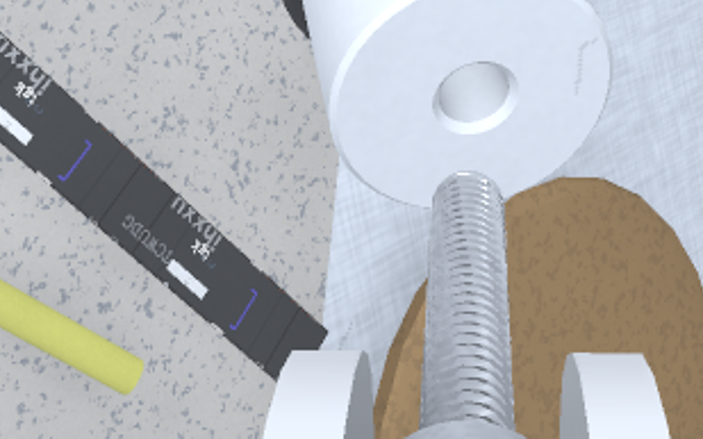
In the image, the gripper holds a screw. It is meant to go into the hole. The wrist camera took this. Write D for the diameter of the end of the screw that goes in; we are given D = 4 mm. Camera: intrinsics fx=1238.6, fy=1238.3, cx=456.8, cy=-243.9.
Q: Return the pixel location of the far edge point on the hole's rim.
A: [485, 124]

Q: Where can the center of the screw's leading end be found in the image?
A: [468, 202]

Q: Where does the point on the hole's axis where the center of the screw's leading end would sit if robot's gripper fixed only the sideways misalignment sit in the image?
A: [522, 217]

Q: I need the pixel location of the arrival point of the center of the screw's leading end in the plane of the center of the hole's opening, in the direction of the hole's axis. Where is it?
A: [427, 83]

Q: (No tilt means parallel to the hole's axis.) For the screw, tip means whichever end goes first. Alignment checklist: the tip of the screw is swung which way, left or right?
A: right

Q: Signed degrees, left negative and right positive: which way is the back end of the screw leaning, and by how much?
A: -9°

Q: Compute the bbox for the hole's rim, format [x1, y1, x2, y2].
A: [440, 68, 511, 127]

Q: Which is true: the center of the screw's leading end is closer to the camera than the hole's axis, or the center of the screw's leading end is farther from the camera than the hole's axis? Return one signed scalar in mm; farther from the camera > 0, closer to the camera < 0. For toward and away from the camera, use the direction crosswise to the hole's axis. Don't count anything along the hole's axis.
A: -3

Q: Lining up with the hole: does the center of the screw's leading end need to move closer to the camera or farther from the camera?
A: farther

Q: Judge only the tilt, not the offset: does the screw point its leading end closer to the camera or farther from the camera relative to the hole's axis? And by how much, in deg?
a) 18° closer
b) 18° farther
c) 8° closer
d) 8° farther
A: b

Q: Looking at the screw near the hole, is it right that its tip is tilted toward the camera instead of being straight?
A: No

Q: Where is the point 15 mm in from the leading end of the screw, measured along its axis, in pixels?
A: [466, 388]

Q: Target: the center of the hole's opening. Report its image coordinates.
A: [476, 98]

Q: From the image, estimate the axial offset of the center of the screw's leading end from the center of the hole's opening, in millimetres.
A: 10 mm

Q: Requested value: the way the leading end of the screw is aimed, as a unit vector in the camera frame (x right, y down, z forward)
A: [0.01, -0.17, 0.99]
